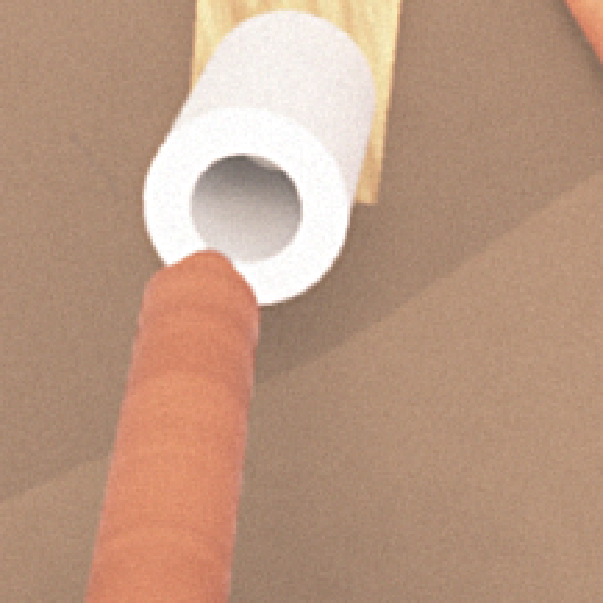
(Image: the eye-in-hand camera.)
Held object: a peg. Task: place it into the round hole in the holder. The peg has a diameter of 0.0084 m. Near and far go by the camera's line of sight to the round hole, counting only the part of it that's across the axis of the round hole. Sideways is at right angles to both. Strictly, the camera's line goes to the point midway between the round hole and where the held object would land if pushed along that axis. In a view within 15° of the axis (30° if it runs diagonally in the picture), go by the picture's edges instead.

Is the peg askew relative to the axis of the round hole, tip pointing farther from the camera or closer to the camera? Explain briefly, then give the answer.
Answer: Tip at [207, 272]
30 mm back along its center line: [168, 520]
If it were straight, that would be at [142, 429]
The difference has a component of 80.4 px farther from the camera
At about 14.53 px/mm, that's 80.4 / 14.53 = 5.5 mm
Its back end leans asin(5.5 / 30) = 11° that way, so its tip points closer to the camera
Final answer: Closer

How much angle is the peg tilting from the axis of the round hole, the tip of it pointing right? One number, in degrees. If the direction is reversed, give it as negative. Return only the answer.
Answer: -7
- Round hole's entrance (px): [245, 209]
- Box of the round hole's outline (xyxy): [188, 153, 303, 264]
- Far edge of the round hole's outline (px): [225, 260]
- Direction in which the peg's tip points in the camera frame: [0.00, -0.59, 0.80]
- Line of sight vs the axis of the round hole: 19 degrees
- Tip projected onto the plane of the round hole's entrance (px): [230, 213]
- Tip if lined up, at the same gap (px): [222, 268]
